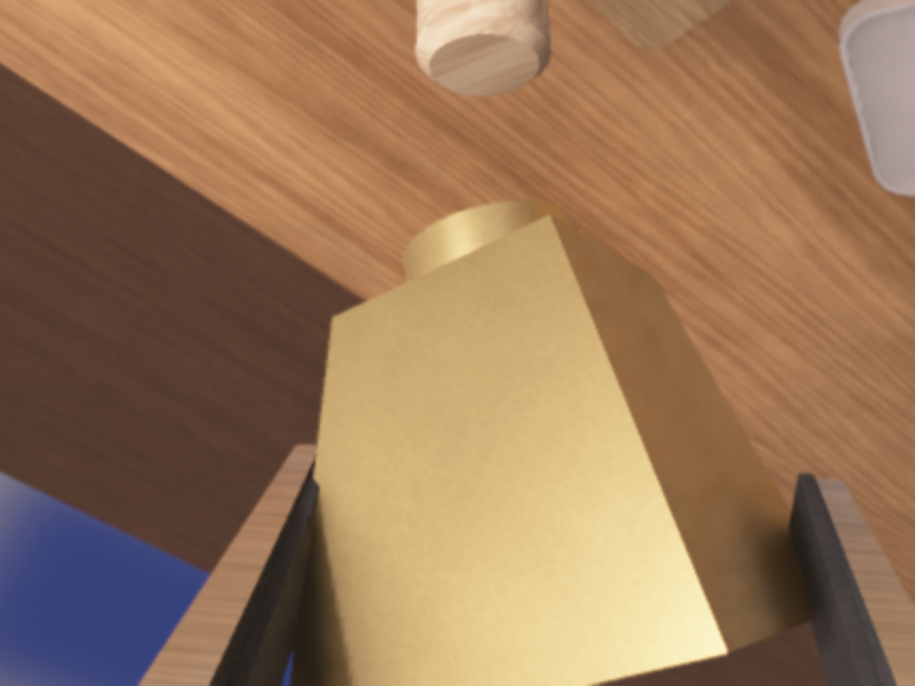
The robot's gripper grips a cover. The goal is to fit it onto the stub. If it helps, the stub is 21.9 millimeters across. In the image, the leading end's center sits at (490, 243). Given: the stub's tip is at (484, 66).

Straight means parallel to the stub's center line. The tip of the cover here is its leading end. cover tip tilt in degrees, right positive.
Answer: -10.9
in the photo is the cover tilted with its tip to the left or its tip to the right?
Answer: left
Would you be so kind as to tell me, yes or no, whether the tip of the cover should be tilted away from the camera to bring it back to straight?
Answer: No
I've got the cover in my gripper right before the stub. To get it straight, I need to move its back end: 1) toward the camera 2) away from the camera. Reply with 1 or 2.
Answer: 2
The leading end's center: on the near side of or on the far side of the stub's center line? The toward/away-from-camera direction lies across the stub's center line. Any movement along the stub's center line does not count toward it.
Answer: Far side
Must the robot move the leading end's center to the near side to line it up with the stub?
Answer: Yes
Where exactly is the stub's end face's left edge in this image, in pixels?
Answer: (429, 67)
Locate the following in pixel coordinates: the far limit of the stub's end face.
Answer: (484, 96)
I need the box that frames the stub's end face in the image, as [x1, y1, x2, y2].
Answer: [428, 34, 539, 96]
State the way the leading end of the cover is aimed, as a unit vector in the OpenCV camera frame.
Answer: [-0.21, -0.84, 0.49]
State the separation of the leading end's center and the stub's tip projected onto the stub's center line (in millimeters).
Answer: 25.9
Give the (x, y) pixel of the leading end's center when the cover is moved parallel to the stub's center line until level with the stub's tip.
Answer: (486, 104)
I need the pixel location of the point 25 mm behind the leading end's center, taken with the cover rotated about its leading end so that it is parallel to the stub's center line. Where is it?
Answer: (493, 402)
